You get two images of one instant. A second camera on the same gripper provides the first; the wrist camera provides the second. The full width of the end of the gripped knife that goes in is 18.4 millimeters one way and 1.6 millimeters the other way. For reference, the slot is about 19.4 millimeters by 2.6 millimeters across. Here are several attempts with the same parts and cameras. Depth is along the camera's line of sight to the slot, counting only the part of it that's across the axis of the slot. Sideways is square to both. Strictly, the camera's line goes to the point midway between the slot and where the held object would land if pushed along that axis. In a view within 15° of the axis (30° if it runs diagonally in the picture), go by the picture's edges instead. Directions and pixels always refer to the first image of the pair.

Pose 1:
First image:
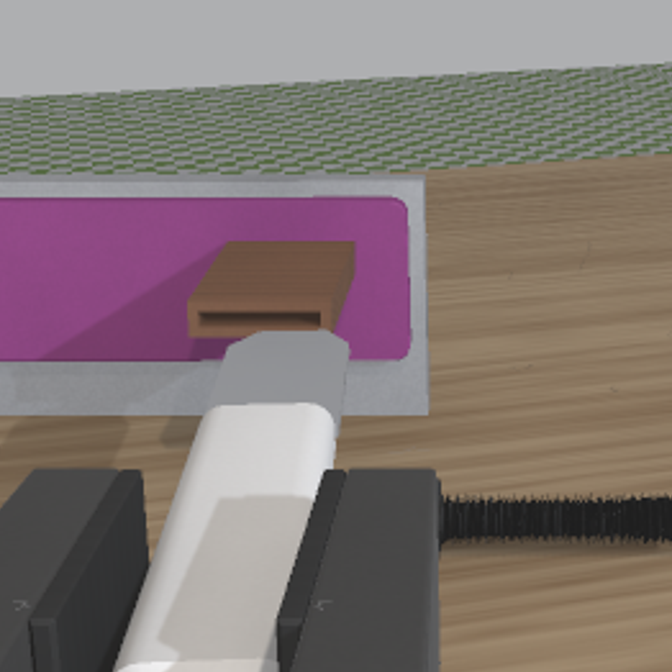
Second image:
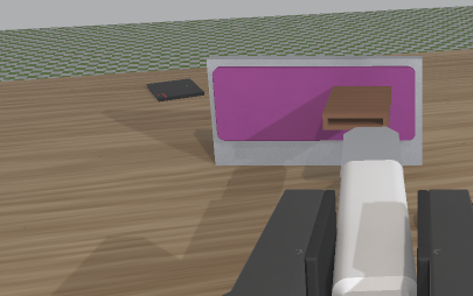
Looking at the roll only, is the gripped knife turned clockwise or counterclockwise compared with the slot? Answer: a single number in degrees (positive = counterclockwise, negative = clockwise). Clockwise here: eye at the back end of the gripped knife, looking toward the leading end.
0

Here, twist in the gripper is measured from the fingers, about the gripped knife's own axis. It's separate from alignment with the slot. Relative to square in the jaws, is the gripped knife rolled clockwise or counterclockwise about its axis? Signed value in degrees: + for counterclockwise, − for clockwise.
0
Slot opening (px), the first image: [259, 319]
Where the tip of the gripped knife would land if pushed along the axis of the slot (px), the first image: [294, 329]
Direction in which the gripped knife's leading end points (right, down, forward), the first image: [-0.07, -0.28, 0.96]

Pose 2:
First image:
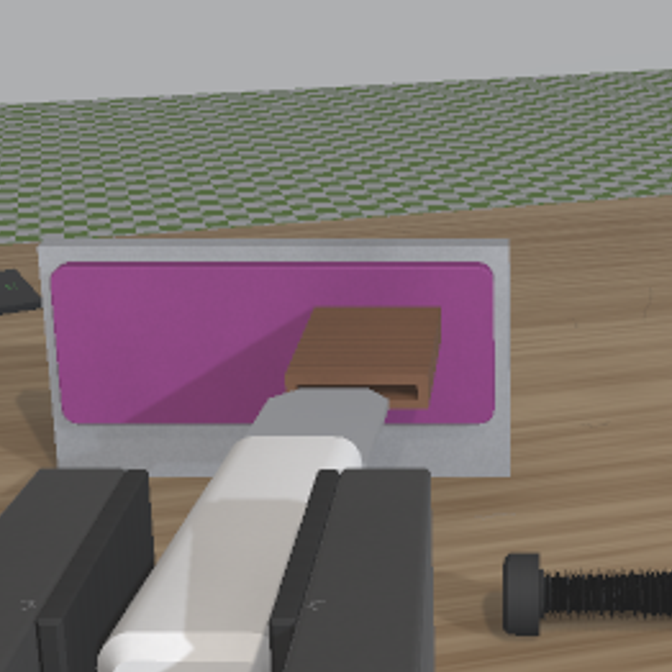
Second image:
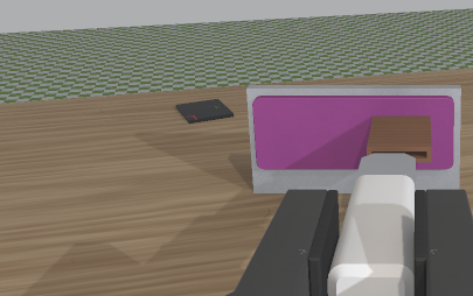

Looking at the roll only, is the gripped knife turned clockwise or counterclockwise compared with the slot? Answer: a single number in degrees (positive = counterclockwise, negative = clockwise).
0

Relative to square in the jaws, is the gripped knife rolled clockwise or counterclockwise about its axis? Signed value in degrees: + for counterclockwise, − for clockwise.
0
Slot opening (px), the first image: [356, 392]
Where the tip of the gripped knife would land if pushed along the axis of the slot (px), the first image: [335, 390]
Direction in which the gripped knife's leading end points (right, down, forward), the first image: [-0.01, -0.17, 0.98]

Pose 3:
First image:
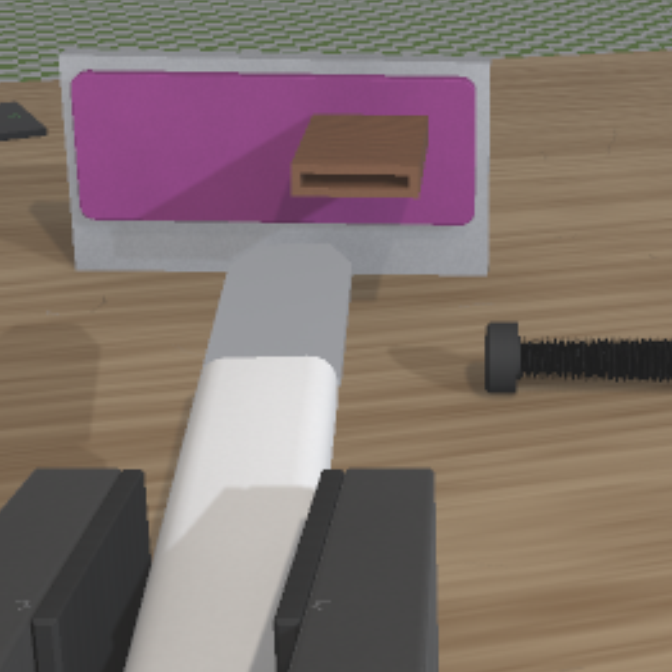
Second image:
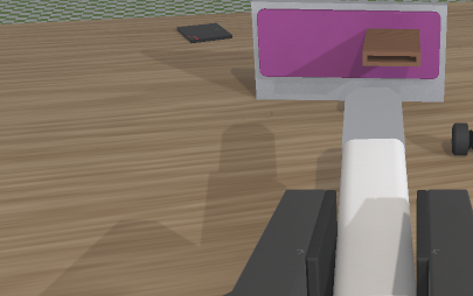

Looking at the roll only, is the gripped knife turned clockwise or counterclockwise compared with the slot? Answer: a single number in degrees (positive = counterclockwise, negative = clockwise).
1

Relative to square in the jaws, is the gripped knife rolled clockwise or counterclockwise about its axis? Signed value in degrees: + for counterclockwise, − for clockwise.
0
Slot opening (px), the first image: [355, 181]
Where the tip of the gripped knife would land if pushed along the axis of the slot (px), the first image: [322, 173]
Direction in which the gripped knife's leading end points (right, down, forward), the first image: [-0.06, -0.44, 0.89]

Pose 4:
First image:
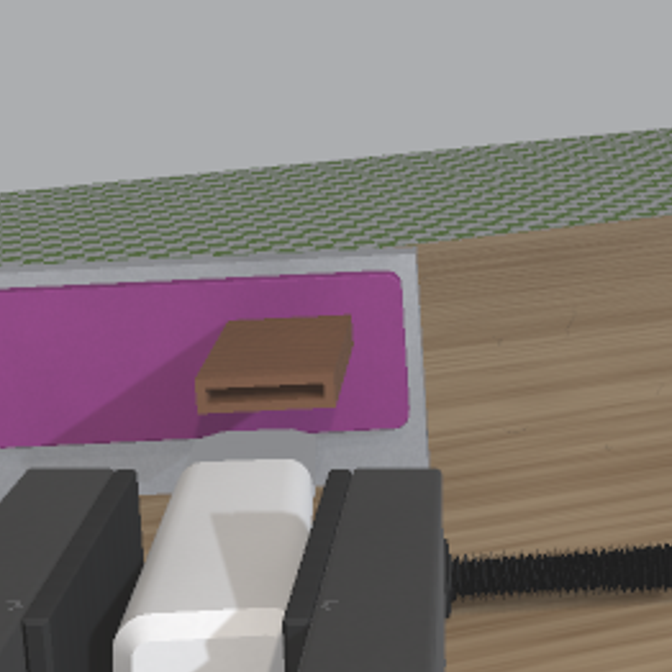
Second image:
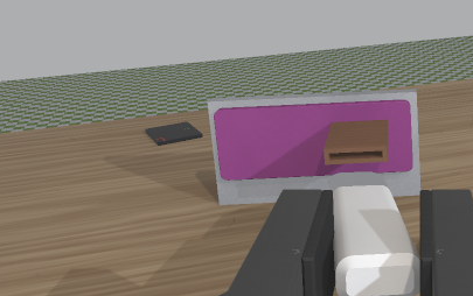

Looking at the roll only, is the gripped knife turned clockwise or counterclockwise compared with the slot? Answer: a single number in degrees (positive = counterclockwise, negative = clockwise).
-2

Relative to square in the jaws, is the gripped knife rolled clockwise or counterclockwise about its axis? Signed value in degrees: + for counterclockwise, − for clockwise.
1

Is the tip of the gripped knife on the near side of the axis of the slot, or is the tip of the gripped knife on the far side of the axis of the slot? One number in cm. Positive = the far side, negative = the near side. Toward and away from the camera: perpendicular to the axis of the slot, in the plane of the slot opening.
0.32
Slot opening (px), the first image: [265, 393]
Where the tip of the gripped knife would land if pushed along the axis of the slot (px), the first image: [265, 413]
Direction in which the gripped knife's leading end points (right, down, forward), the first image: [-0.13, -0.09, 0.99]
